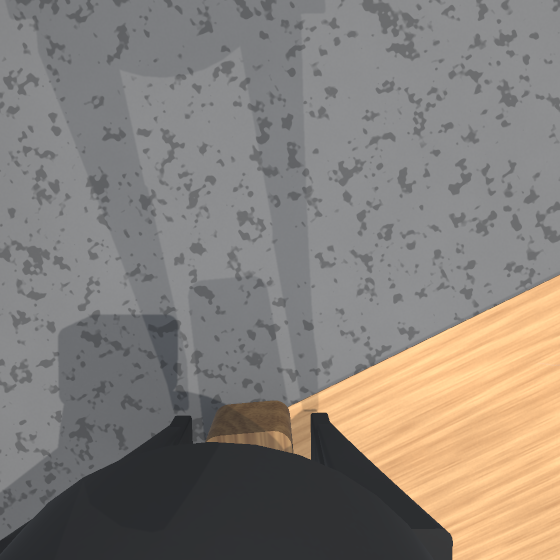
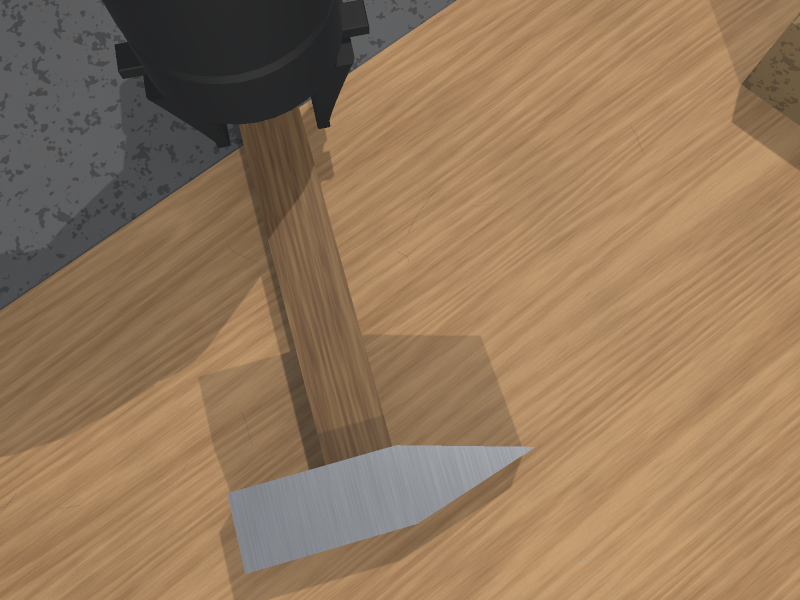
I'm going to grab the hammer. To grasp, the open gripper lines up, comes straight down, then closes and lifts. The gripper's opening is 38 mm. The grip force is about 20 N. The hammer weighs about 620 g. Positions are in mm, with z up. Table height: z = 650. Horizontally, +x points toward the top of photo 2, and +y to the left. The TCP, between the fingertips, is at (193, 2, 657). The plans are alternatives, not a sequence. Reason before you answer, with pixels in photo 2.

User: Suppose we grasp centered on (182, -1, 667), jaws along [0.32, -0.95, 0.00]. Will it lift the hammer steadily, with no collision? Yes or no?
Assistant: Open fingertips: (229, 148) and (316, 121)
Their height above the table: 17 mm
Way in: clear.
The fingers overlap it by 5 mm from their tips.
Width at the pads: 26 mm
Once gripped, the pads press on it head-on.
Weight: about 620 g
Center of mass: (355, 477), 144 mm horizontally from the middle of where it's gripped
That's more twist than the pads can resist.
Answer: No

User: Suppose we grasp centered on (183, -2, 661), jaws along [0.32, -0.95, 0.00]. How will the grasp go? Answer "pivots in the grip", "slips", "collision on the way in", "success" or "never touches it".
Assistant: Open fingertips: (234, 151) and (320, 125)
Their height above the table: 11 mm
Way in: clear.
The fingers overlap it by 10 mm from their tips.
Width at the pads: 26 mm
Once gripped, the pads press on it head-on.
Weight: about 620 g
Center of mass: (355, 477), 145 mm horizontally from the middle of where it's gripped
That's more twist than the pads can resist.
Answer: pivots in the grip

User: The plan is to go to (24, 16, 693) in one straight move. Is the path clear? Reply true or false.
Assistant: Path of the gripper's tip: (271, 120) to (191, 528)
Height above the table: 7 mm to 43 mm
After 16 mm, a finger hits the hammer at (310, 148).
Answer: false
